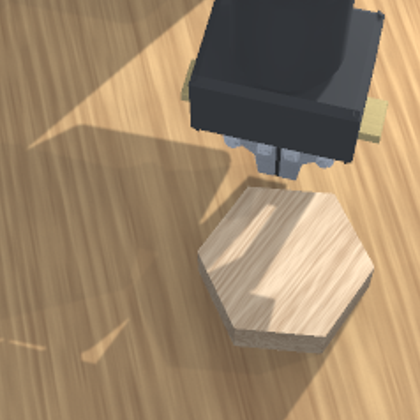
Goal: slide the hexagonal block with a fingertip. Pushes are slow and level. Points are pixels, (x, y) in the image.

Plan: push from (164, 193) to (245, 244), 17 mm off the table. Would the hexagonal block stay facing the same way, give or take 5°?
Yes
